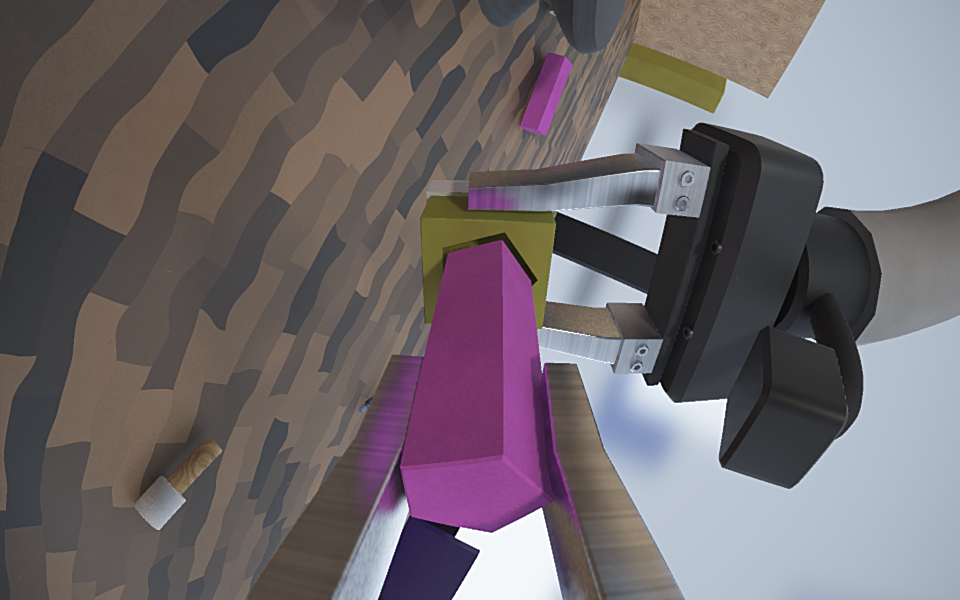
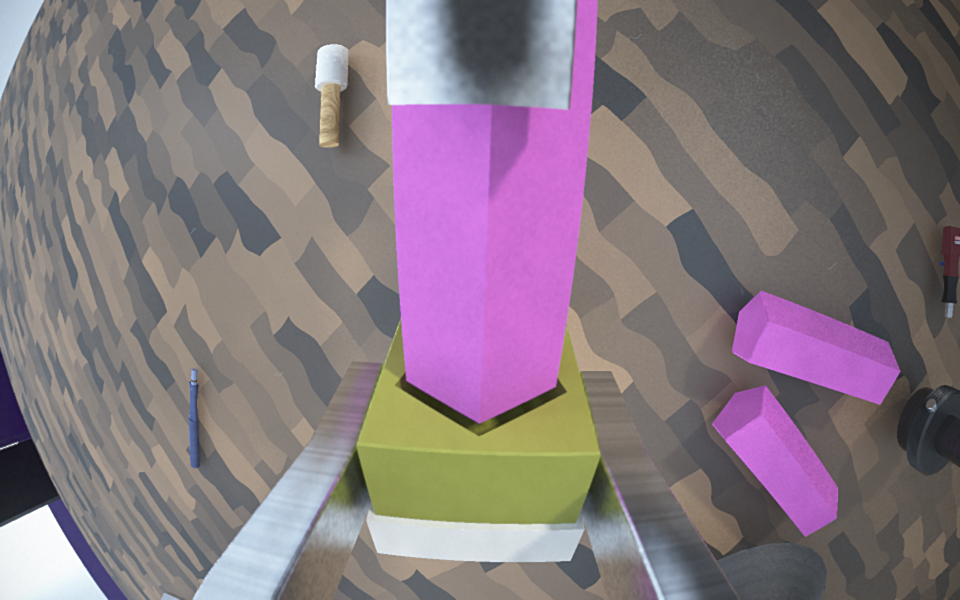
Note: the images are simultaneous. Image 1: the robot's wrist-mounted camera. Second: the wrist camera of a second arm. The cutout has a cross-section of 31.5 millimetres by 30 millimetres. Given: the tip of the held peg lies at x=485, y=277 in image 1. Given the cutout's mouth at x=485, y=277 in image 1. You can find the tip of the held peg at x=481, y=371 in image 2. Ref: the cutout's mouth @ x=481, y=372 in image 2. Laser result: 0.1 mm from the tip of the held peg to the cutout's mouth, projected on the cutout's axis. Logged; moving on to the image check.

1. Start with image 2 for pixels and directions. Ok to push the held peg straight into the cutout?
Yes. It's lined up and straight, so guide it straight in.
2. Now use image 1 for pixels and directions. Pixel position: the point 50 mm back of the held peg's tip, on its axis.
x=478, y=392
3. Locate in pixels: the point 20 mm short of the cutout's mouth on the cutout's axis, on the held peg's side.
x=483, y=313
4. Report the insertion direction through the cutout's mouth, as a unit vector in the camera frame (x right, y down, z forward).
[0.04, -0.54, 0.84]
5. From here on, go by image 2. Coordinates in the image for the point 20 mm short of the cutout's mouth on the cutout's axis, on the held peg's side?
x=485, y=276
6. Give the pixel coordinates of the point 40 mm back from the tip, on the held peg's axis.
x=489, y=154
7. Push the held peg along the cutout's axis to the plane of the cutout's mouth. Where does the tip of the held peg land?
x=481, y=372
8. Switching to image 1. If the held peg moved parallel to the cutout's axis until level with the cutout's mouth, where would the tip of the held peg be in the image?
x=485, y=277
